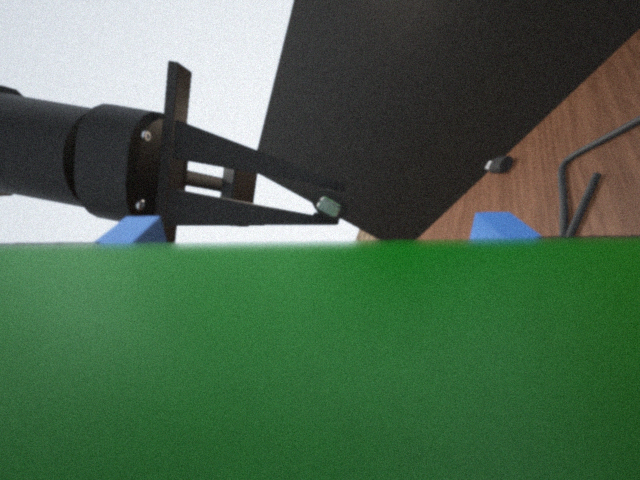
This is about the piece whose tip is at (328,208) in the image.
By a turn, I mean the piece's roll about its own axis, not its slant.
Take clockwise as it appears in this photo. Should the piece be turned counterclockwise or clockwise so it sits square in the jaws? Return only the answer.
counterclockwise

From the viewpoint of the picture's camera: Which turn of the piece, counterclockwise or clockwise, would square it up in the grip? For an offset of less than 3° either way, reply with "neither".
counterclockwise

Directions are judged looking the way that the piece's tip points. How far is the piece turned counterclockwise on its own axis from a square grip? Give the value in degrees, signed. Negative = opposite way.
19

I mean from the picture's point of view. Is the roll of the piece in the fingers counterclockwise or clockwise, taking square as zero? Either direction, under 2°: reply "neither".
clockwise
